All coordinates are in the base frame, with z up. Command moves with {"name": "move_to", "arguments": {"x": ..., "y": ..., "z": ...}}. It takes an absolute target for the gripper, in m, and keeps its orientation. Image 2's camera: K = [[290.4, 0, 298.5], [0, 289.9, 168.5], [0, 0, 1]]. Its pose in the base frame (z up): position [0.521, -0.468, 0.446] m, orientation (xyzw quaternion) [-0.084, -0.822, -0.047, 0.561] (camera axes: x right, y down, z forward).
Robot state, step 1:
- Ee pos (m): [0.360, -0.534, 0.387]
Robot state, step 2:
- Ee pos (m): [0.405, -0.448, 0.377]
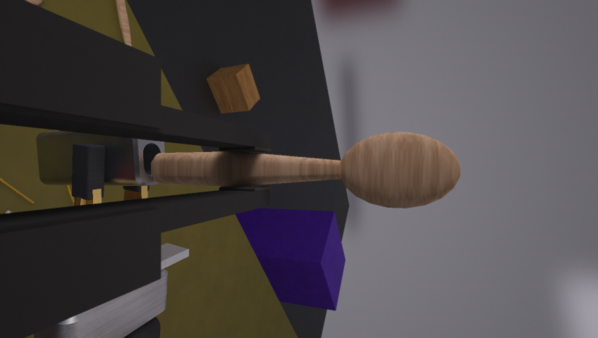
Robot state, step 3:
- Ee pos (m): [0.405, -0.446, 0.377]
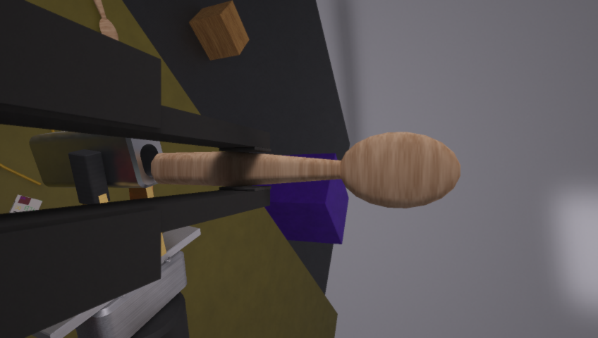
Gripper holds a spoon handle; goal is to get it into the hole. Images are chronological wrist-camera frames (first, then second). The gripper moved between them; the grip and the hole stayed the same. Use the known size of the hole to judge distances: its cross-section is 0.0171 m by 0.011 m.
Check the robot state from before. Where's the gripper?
[0.405, -0.446, 0.377]
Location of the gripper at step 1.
[0.360, -0.534, 0.387]
